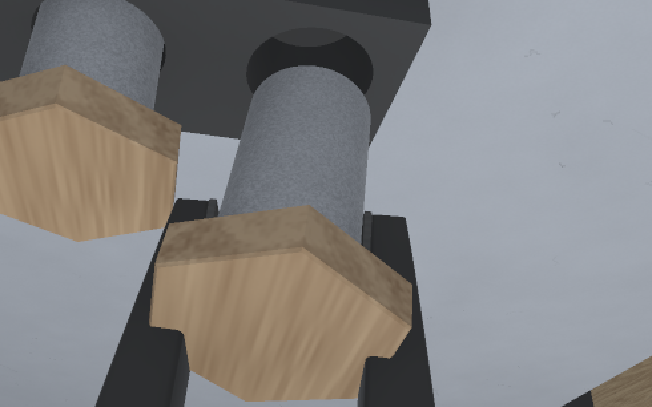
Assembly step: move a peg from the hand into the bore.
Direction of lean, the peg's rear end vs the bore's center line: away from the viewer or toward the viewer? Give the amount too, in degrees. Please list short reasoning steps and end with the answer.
If it were straight, the peg would be seen about 49° from end-on
It's seen about 36° from end-on
Its rear end leans 49 - 36 = 13° toward the viewer, so its tip points away from the viewer
So: toward, 13°

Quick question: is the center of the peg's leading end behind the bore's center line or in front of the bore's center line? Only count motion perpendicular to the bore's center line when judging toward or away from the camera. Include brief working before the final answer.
Tip at (310, 113), bore at (309, 76)
Gap along the axis ≈ 8.4 mm
Pushed straight in, it lands at (310, 86)
Its miss has a component of 10.1 px away from the viewer
Scale that way ≈ 2.97 px/mm
Offset = 10.1 / 2.97 = 3.4 mm
So: behind

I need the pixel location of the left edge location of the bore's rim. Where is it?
(246, 77)

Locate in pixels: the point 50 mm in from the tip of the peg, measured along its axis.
(280, 276)

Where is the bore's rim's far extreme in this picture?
(309, 118)

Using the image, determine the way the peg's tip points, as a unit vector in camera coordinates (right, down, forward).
[0.15, -0.73, 0.66]

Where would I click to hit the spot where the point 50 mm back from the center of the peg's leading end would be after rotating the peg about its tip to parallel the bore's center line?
(309, 309)

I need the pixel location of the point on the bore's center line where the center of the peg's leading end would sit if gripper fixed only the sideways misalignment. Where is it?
(309, 104)

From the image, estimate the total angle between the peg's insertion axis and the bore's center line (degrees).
15°
